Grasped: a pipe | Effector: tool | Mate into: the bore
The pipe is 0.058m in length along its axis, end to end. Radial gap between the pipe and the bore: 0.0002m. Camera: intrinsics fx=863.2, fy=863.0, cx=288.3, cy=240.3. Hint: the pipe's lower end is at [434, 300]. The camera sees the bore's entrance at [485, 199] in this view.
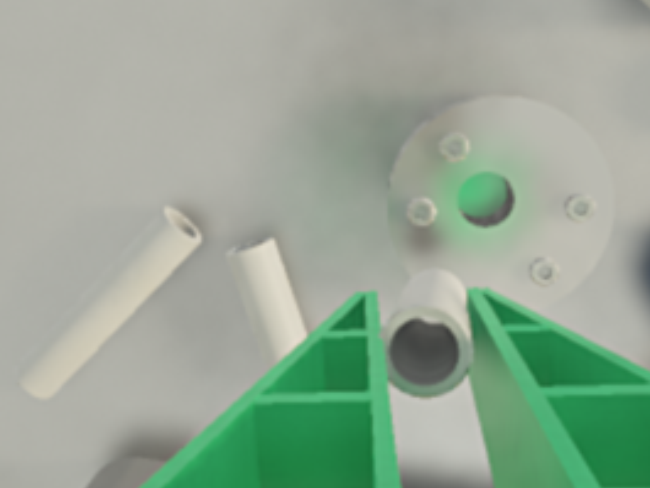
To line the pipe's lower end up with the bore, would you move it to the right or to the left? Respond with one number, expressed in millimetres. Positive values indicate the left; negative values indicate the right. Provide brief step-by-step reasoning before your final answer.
Tip at [434, 300], bore at [485, 199]
Gap along the axis ≈ 30.2 mm
Pushed straight in, it lands at [428, 265]
Its miss has a component of 54.8 px to the left
Scale that way ≈ 4.56 px/mm
Offset = 54.8 / 4.56 = 12.0 mm
So: -12.0
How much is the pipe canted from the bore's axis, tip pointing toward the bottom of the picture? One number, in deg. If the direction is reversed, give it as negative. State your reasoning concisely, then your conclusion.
Tip at [434, 300]
50 mm back along its center line: [426, 341]
If it were straight, that would be at [450, 395]
The difference has a component of 51.3 px toward the top of the picture
At about 7.07 px/mm, that's 51.3 / 7.07 = 7.3 mm
Its back end leans asin(7.3 / 50) = 8° that way, so its tip points toward the bottom of the picture
So: 8
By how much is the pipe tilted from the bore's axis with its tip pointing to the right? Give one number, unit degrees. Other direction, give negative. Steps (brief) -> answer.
Tip at [434, 300]
50 mm back along its center line: [426, 341]
If it were straight, that would be at [450, 395]
The difference has a component of 26.0 px to the left
At about 7.52 px/mm, that's 26.0 / 7.52 = 3.5 mm
Its back end leans asin(3.5 / 50) = 4° that way, so its tip points to the right
So: 4
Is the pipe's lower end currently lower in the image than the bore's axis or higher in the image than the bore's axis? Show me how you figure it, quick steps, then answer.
Tip at [434, 300], bore at [485, 199]
Gap along the axis ≈ 30.2 mm
Pushed straight in, it lands at [428, 265]
Its miss has a component of 67.0 px toward the bottom of the picture
Scale that way ≈ 4.41 px/mm
Offset = 67.0 / 4.41 = 15.2 mm
So: Lower
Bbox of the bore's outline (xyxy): [457, 171, 514, 227]
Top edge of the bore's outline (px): [487, 171]
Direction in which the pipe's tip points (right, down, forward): [0.19, -0.04, 0.98]
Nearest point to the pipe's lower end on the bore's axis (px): [502, 223]
